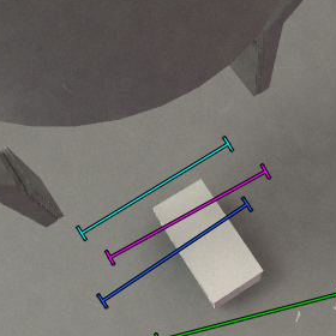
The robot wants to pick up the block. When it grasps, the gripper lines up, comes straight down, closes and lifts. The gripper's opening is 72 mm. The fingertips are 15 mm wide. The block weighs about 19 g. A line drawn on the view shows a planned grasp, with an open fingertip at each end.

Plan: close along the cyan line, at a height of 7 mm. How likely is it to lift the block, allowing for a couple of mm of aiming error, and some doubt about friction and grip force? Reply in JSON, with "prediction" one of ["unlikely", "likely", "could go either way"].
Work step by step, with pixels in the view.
Open fingertips: (81, 233) and (228, 143)
Way in: clear.
Between the pads: nothing. They close 4 mm to the side of it.
Answer: {"prediction": "unlikely"}
